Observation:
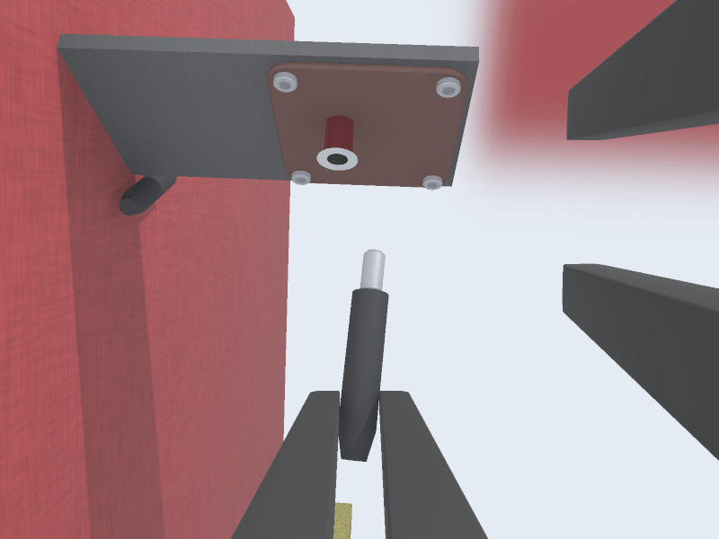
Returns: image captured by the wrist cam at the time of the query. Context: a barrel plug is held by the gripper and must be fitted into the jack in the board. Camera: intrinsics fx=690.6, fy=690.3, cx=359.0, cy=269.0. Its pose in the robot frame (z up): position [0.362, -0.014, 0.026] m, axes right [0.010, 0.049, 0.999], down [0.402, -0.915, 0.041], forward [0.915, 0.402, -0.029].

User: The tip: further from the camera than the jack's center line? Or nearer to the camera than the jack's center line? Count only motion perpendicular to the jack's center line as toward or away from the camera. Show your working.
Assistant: Tip at [374, 251], jack at [337, 159]
Gap along the axis ≈ 34.6 mm
Pushed straight in, it lands at [380, 136]
Its miss has a component of 25.1 px nearer to the camera
Scale that way ≈ 2.0 px/mm
Offset = 25.1 / 2.0 = 12.6 mm
Final answer: nearer
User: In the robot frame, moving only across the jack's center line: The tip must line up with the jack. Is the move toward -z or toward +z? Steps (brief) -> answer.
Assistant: Move to the right ≈ -11.5 mm, along [0.05, 0.00, 1.00]
Move further from the camera ≈ 12.5 mm, along [1.00, 0.00, -0.05]
z: -11.5 × 1.0 + 12.5 × -0.05 = -12.1 mm
Final answer: -z
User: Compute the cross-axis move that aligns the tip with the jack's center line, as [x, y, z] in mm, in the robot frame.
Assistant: [12.0, 0.0, -12.1]
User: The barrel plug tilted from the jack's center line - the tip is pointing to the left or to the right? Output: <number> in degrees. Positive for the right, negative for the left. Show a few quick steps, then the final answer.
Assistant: Tip at [374, 251]
50 mm back along its center line: [354, 456]
If it were straight, that would be at [365, 454]
The difference has a component of 10.9 px to the left
At about 4.42 px/mm, that's 10.9 / 4.42 = 2.5 mm
Its rear end leans asin(2.5 / 50) = 3° that way, so its tip points to the right
Final answer: 3
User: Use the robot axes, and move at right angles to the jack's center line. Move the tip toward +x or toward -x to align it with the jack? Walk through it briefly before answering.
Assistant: Move to the right ≈ -11.5 mm, along [0.05, 0.00, 1.00]
Move further from the camera ≈ 12.5 mm, along [1.00, 0.00, -0.05]
x: -11.5 × 0.05 + 12.5 × 1.0 = 11.9 mm
Final answer: +x
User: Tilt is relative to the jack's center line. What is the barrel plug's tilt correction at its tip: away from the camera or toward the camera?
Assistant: The tip needs 6° away from the camera.
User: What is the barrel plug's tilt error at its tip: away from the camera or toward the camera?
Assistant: The tip is off by 6° toward the camera.
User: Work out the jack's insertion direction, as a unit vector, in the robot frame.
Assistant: [0.00, 1.00, 0.00]
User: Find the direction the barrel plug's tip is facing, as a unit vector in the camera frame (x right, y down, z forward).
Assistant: [0.10, -0.95, 0.30]
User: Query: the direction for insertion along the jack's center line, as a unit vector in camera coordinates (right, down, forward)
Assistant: [0.05, -0.91, 0.40]
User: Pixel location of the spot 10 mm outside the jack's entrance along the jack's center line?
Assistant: [335, 189]
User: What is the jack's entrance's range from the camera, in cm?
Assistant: 20.2 cm
